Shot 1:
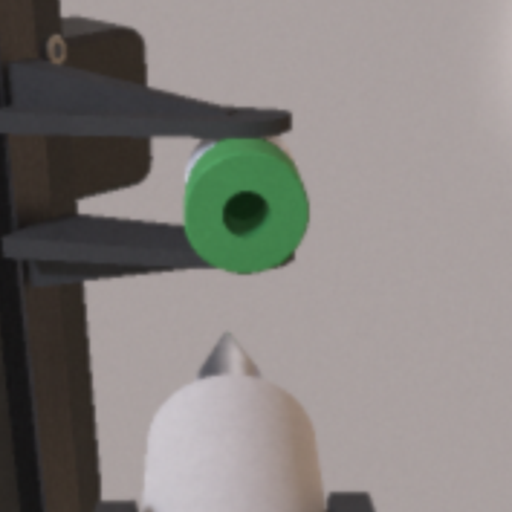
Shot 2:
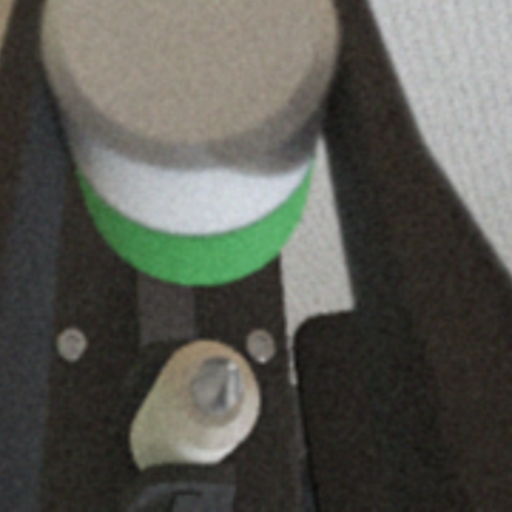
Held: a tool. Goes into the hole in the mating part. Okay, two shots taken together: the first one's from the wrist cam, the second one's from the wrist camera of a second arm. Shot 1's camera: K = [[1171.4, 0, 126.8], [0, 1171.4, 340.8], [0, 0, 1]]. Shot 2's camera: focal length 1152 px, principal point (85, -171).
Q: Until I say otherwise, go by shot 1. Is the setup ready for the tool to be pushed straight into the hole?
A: Not yet. Tilt the tool's rear end 9° up in the image, pivoting on its tip. Move the tool 3.4 mm right and 2.6 mm down in the image. Then guide it straight in.
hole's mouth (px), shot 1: (246, 214)
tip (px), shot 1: (227, 335)
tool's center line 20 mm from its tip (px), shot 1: (232, 476)
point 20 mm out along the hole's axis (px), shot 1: (252, 257)
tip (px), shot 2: (232, 366)
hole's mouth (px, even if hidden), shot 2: (195, 168)
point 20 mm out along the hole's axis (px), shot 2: (199, 247)
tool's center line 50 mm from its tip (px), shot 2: (173, 438)
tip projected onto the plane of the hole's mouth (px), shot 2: (238, 213)
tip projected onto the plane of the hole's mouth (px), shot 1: (219, 194)
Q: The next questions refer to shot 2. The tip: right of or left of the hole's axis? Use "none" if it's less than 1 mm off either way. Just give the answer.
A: right
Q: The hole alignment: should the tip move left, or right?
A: left
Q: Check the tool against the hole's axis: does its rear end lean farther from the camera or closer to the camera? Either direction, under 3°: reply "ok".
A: ok
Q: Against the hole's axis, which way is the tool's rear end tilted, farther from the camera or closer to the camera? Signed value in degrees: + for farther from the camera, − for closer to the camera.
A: -1
